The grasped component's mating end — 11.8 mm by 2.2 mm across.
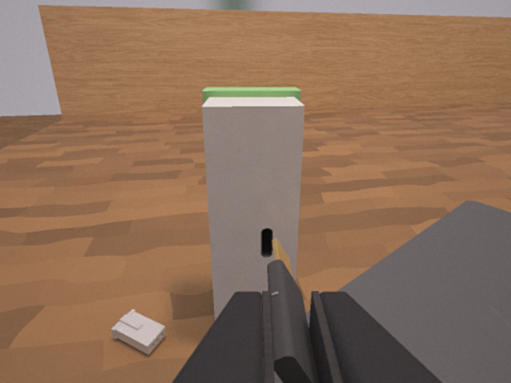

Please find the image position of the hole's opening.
(266, 243)
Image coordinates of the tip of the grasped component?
(280, 249)
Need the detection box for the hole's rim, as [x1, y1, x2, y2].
[262, 229, 271, 256]
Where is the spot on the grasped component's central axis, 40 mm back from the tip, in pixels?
(292, 338)
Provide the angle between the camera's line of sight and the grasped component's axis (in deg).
35.0°
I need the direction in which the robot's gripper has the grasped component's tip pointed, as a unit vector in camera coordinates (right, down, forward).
[0.00, -0.31, 0.95]
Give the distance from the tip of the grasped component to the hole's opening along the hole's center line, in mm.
8.8 mm
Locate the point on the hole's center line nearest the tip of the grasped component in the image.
(268, 256)
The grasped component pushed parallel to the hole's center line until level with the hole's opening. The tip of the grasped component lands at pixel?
(278, 236)
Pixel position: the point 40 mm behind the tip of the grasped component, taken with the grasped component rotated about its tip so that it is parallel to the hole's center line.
(298, 340)
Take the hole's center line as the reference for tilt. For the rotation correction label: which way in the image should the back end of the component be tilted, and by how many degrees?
Right, 2.2°
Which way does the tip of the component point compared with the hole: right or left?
Right
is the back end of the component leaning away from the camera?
no
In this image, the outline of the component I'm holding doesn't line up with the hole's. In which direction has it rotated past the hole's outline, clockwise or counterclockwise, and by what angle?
Counterclockwise, 28.5°.
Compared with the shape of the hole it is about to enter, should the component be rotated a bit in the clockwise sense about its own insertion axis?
Yes
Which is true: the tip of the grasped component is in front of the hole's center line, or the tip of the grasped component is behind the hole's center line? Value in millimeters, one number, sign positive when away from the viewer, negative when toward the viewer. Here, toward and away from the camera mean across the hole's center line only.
-2.3
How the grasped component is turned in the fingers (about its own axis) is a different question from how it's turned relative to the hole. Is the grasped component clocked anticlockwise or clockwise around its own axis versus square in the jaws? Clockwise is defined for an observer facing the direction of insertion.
anticlockwise
